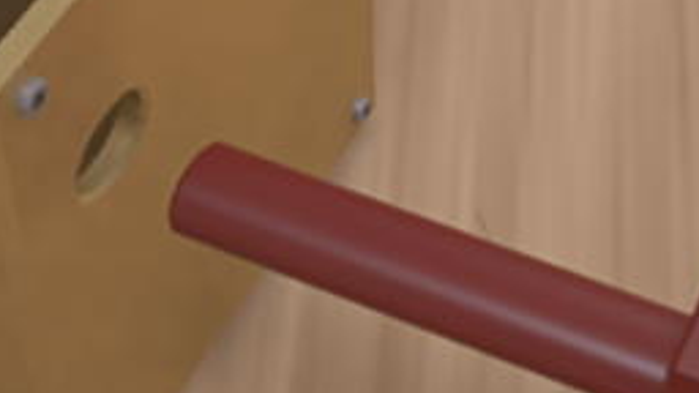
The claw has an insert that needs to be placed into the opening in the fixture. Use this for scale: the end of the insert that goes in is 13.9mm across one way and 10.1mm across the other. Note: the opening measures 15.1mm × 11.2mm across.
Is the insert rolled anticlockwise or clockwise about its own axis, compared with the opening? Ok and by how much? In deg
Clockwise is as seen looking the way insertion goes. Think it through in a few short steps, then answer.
Across its tip, its midline runs from (167, 215) to (216, 154)
Matched to the opening, that would run from (168, 222) to (216, 147)
So it's rolled about 11° clockwise
So: 11 degrees clockwise
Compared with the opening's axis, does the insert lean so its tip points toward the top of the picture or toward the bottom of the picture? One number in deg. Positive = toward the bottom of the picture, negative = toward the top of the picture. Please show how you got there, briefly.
Tip at (192, 184)
50 mm back along its center line: (592, 336)
If it were straight, that would be at (582, 356)
The difference has a component of 22.6 px toward the top of the picture
At about 9.15 px/mm, that's 22.6 / 9.15 = 2.5 mm
Its back end leans asin(2.5 / 50) = 3° that way, so its tip points toward the bottom of the picture
So: 3
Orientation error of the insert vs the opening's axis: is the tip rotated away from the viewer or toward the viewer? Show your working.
If it were straight, the insert would be seen about 69° from end-on
It's seen about 71° from end-on
Its back end leans 71 - 69 = 2° away from the viewer, so its tip points toward the viewer
So: Toward
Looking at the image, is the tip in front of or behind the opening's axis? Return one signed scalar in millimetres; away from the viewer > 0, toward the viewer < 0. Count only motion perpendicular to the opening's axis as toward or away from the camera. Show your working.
Tip at (192, 184), opening at (113, 144)
Gap along the axis ≈ 9.7 mm
Pushed straight in, it lands at (123, 154)
Its miss has a component of 13.9 px away from the viewer
Scale that way ≈ 3.31 px/mm
Offset = 13.9 / 3.31 = 4.2 mm
So: 4.2
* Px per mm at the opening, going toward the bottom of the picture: 8.4
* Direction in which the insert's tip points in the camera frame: [-0.88, -0.30, 0.36]
